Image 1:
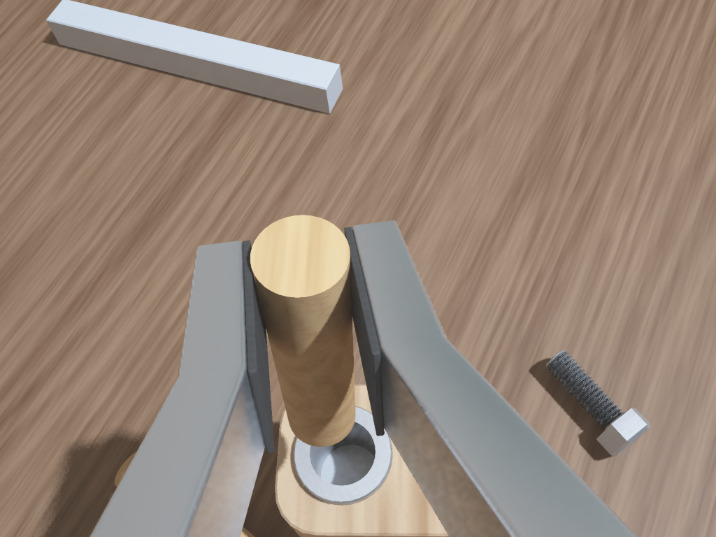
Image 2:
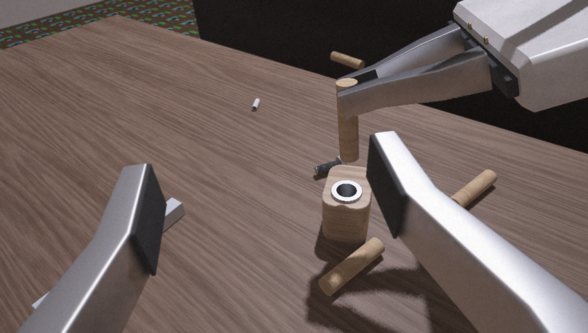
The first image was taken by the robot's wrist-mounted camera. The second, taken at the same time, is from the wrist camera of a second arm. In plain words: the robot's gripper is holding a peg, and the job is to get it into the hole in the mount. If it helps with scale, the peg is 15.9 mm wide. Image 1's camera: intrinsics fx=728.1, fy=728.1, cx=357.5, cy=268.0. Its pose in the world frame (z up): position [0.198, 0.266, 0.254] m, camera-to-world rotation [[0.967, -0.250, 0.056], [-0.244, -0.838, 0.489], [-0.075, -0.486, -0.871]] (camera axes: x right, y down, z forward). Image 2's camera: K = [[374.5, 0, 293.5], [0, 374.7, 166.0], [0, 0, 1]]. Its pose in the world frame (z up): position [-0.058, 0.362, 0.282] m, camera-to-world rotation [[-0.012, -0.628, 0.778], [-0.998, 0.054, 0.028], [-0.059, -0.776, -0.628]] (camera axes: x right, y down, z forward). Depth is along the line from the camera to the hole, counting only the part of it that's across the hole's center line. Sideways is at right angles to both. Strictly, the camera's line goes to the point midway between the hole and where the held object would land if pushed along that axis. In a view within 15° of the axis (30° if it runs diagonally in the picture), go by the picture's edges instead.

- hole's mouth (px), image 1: (342, 451)
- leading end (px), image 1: (321, 414)
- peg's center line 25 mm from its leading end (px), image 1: (315, 367)
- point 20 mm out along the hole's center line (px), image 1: (335, 431)
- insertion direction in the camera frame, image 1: [0.08, 0.49, 0.87]
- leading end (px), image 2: (349, 157)
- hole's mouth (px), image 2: (346, 190)
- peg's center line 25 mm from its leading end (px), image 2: (348, 131)
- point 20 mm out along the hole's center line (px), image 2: (347, 173)
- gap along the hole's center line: 38.8 mm
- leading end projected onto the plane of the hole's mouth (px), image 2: (348, 191)
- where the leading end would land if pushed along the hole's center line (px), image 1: (338, 457)

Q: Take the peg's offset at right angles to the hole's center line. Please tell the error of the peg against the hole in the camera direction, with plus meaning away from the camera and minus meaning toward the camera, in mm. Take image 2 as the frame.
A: -1.3 mm

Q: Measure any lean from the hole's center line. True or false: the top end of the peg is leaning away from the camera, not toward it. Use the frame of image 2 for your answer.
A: True

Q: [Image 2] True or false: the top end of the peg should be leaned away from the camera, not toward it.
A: False

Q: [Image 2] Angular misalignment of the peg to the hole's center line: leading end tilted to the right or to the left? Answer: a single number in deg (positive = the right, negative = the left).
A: 4

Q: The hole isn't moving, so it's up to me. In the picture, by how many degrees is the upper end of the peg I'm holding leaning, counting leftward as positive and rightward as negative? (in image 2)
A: 4°
